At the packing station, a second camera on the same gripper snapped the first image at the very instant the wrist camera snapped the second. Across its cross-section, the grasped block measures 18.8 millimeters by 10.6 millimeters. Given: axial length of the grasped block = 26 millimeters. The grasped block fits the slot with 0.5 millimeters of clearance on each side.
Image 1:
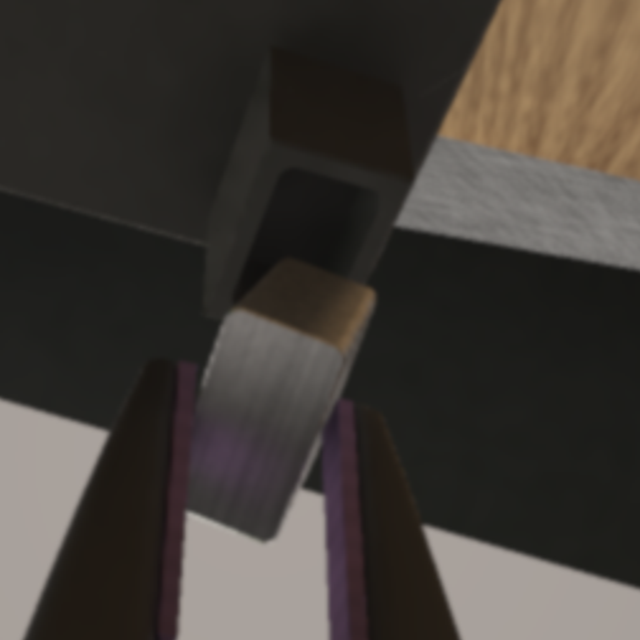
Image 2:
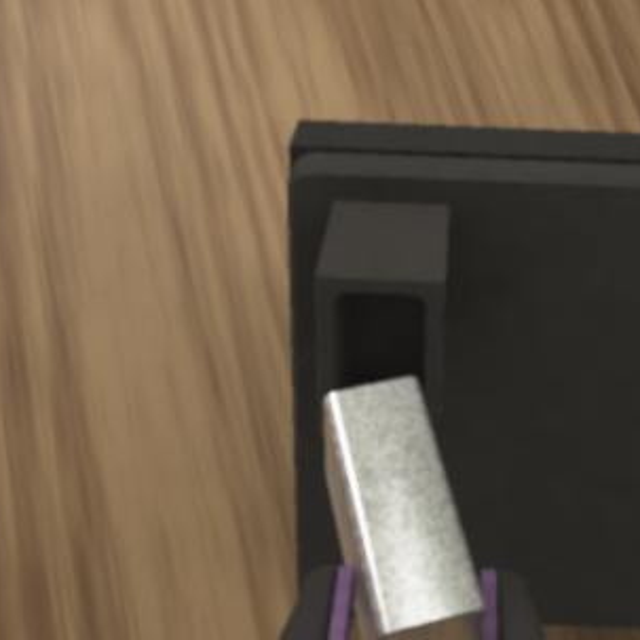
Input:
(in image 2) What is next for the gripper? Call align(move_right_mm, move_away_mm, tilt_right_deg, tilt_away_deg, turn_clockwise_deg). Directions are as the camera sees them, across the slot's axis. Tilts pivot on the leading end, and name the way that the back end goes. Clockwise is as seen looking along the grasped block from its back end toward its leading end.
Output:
align(0.1, 1.9, -20, -21, 1)
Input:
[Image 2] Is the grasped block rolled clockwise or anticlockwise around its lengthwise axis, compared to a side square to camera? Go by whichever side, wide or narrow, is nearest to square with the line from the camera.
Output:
clockwise
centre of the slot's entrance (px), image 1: (304, 252)
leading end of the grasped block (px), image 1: (299, 357)
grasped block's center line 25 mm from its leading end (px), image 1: (254, 426)
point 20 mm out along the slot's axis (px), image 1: (307, 370)
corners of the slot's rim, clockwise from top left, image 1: (283, 163), (386, 193), (322, 332), (227, 306)
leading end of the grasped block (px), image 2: (370, 428)
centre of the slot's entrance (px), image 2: (379, 359)
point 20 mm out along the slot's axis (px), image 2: (365, 465)
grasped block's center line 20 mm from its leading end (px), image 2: (413, 599)
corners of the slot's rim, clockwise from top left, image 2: (333, 291), (426, 295), (422, 424), (334, 421)
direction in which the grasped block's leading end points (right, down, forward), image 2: [-0.27, -0.69, 0.67]
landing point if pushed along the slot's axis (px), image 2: (380, 347)
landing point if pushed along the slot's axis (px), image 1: (297, 265)
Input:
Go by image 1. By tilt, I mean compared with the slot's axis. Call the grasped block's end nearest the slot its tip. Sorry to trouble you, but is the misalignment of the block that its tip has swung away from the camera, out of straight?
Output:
Yes
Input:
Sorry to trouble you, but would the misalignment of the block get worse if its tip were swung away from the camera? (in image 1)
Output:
Yes
